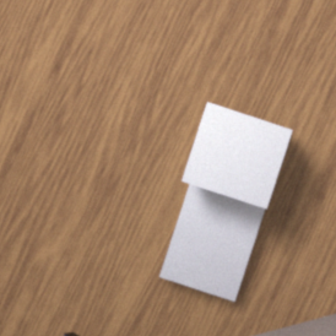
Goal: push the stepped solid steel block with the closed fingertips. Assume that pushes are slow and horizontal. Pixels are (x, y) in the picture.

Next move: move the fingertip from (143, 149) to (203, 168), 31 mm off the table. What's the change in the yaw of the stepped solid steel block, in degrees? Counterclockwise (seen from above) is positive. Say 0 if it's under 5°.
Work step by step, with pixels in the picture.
In the picture, it goes mostly right.
The center of mass is at (232, 177).
The push's line passes through the center of mass.
Pushing right, through the center of mass, slides it with almost no turn.
Answer: 0
